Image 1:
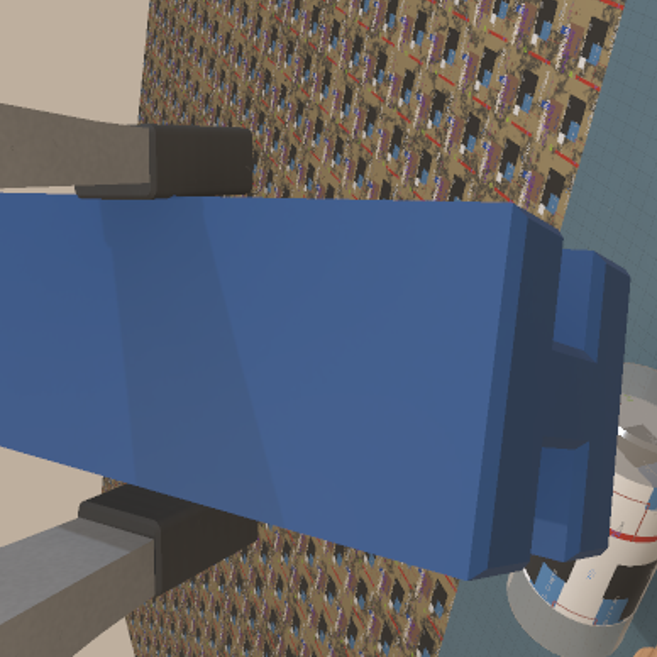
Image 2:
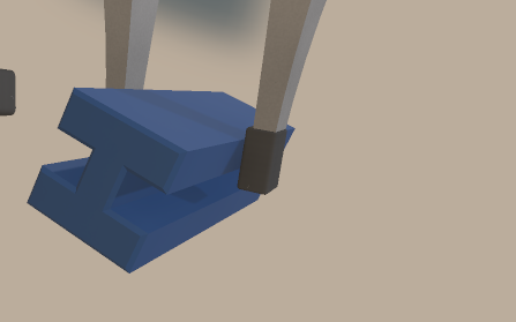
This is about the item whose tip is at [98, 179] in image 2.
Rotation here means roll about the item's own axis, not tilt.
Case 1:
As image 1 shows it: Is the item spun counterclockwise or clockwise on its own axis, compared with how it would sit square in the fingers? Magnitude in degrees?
17° clockwise

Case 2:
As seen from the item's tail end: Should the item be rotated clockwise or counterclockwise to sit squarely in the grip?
clockwise
